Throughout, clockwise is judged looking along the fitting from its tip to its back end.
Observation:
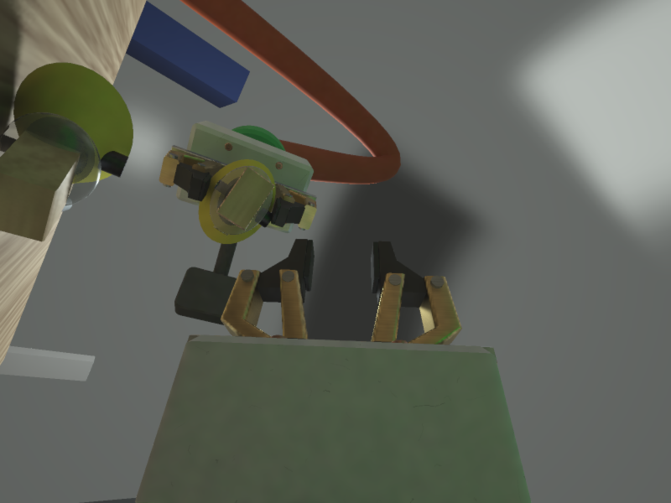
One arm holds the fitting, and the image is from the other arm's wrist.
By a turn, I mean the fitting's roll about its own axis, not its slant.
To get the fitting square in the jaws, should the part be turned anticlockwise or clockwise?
anticlockwise

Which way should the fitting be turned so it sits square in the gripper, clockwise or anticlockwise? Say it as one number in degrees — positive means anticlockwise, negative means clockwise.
16
